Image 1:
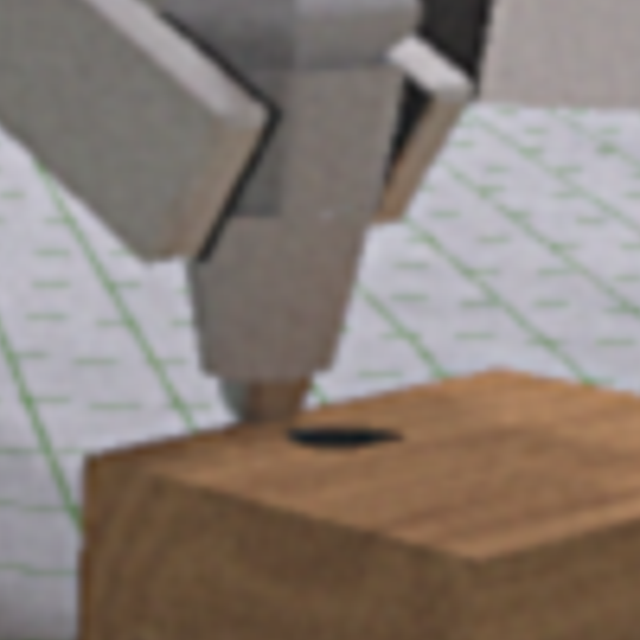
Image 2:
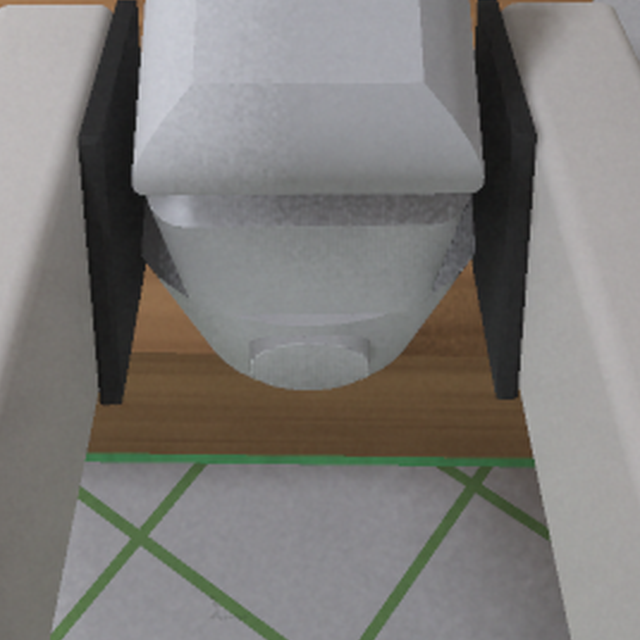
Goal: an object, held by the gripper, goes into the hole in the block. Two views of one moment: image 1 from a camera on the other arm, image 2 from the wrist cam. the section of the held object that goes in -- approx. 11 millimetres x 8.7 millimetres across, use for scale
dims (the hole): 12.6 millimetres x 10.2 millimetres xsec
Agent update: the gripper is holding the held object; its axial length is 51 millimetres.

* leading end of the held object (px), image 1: (264, 417)
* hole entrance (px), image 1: (345, 438)
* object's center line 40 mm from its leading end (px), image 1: (285, 65)
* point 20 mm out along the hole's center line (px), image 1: (358, 260)
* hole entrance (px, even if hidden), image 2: (317, 217)
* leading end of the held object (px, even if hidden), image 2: (309, 343)
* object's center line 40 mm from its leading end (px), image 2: (308, 92)
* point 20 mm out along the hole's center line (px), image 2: (317, 100)
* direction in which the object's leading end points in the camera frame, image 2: [-0.03, 0.57, 0.82]
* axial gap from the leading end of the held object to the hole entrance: 0 mm
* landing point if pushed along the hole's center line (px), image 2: (309, 343)
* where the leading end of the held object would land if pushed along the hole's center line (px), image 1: (264, 418)

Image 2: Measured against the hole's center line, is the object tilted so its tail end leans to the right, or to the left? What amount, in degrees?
0°

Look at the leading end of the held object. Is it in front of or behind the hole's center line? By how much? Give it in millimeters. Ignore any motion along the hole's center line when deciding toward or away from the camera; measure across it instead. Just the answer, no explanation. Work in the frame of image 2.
in front, 12 mm

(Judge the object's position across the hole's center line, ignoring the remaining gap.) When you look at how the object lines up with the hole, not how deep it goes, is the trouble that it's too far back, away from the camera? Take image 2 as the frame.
No
